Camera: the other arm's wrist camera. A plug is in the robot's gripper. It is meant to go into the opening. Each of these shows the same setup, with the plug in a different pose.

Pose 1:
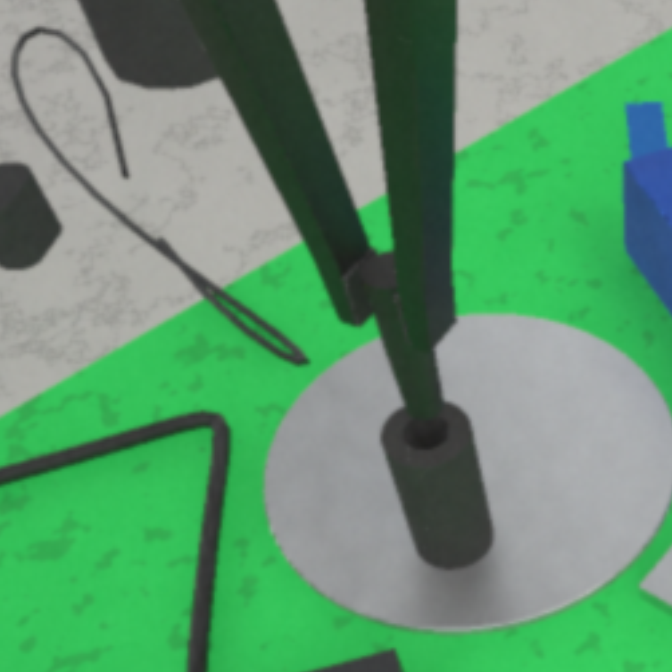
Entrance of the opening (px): (426, 432)
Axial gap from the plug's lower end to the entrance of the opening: 9 mm

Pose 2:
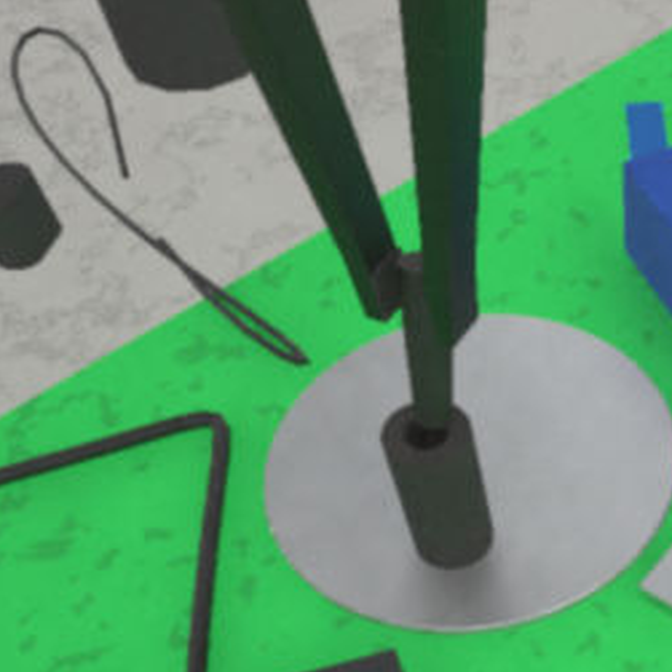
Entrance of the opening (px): (426, 432)
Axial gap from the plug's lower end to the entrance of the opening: 2 mm
